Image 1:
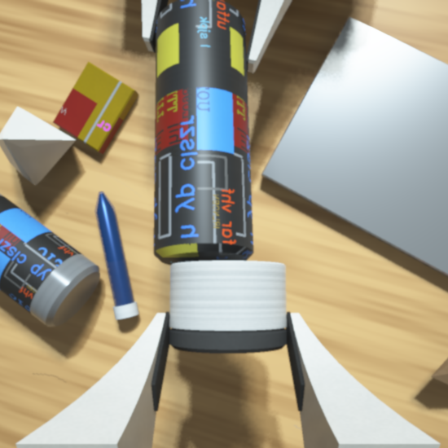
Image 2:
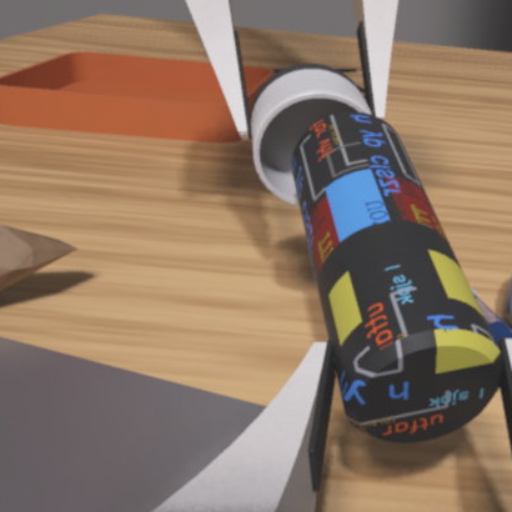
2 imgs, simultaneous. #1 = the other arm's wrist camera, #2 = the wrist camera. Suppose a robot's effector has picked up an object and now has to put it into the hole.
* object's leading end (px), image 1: x=204, y=260
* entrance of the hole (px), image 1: x=228, y=265
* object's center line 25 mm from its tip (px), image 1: x=203, y=182
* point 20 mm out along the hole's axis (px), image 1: x=228, y=199
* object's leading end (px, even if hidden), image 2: x=347, y=159
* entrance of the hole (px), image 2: x=319, y=153
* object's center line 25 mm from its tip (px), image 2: x=366, y=213
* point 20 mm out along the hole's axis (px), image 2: x=328, y=188
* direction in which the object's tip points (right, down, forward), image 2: [-0.26, -0.62, 0.74]
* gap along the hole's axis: 1.5 mm
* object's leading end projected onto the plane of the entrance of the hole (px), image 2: x=346, y=156
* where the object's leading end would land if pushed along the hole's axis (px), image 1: x=204, y=265
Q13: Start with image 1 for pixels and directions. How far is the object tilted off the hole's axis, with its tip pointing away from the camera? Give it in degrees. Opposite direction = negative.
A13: -6
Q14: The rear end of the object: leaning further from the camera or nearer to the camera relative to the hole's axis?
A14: further
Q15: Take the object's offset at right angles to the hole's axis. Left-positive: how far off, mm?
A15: 7.2 mm
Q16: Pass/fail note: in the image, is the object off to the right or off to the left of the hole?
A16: Off to the left
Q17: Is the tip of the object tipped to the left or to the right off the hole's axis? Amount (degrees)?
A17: right, 1 degree
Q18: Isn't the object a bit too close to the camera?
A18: No
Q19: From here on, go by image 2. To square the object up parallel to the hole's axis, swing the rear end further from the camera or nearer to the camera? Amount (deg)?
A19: nearer, 6 degrees
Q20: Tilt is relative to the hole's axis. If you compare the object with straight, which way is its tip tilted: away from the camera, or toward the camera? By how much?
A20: Toward the camera, 6 degrees
